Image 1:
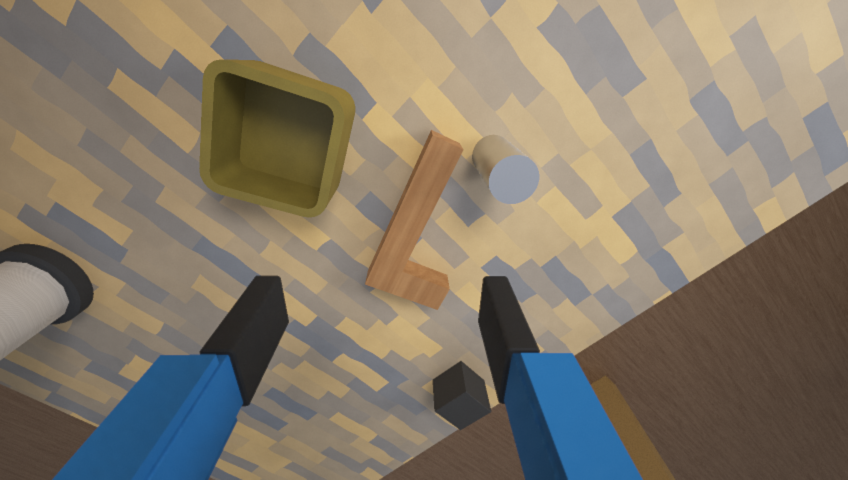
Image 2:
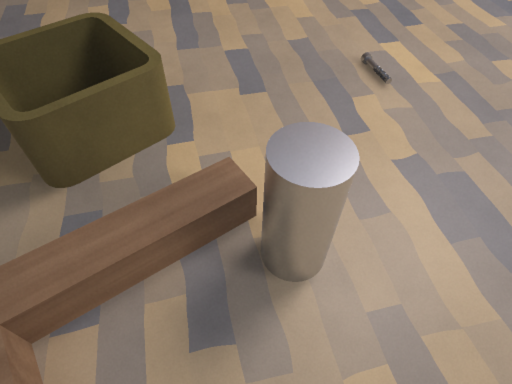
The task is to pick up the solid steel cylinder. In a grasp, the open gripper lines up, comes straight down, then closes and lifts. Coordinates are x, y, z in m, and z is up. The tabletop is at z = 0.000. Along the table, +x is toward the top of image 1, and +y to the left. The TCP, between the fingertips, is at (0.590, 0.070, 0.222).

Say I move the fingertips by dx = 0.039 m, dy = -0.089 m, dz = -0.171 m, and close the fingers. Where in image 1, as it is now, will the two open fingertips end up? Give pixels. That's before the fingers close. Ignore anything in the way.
(468, 119) and (561, 120)

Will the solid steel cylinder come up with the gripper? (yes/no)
no
